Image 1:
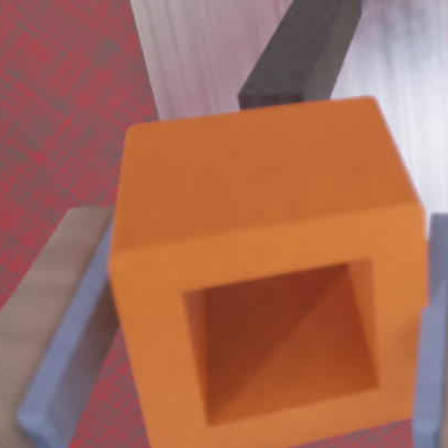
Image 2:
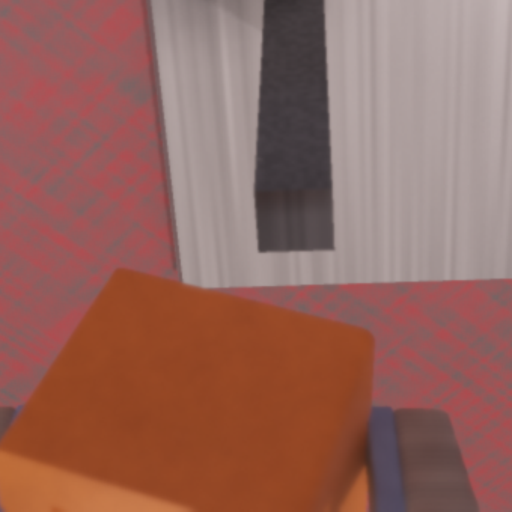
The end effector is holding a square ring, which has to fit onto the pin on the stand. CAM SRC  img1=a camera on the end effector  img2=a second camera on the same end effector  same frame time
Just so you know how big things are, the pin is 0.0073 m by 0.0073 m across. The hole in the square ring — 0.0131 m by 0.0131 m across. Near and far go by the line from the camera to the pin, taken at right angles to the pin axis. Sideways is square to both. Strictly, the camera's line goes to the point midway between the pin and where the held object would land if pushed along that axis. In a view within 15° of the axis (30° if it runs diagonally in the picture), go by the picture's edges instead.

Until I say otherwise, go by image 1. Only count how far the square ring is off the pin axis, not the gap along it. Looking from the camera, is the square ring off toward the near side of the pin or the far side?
Near side
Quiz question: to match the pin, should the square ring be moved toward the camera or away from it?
Away from it
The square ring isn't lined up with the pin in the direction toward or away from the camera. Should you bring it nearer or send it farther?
Farther
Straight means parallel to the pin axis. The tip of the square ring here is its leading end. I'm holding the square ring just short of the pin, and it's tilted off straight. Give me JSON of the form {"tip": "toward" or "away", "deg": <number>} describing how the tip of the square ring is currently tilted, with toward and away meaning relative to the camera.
{"tip": "away", "deg": 9}
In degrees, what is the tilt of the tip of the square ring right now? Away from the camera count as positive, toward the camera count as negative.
+9°
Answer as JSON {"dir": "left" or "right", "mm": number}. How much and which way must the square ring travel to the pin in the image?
{"dir": "left", "mm": 2.9}
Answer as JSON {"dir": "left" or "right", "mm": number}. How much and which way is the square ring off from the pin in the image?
{"dir": "right", "mm": 2.9}
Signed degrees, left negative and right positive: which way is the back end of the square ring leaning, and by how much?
+16°
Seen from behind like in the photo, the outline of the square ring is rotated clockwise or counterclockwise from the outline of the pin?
clockwise
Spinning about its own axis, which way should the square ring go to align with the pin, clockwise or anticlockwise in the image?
It should go anticlockwise.
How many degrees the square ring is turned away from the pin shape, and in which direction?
3° clockwise
